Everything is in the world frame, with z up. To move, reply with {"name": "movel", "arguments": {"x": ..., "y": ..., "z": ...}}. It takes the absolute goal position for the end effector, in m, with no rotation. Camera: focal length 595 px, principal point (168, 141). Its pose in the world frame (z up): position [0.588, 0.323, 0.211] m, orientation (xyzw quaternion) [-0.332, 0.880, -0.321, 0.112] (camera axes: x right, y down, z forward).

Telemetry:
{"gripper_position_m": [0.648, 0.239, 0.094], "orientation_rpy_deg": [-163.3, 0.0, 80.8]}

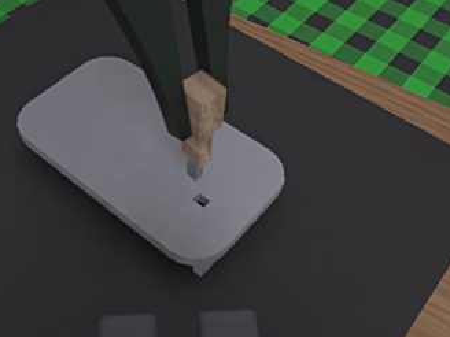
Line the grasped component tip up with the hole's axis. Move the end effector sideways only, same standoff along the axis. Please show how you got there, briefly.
Now at [0.648, 0.239, 0.094]
Move by [-0.003, -0.001, 0.000]
x: 0.648 - 0.003 = 0.645
y: 0.239 - 0.001 = 0.238
z: 0.094 + 0.000 = 0.094
=> {"name": "movel", "arguments": {"x": 0.645, "y": 0.238, "z": 0.094}}
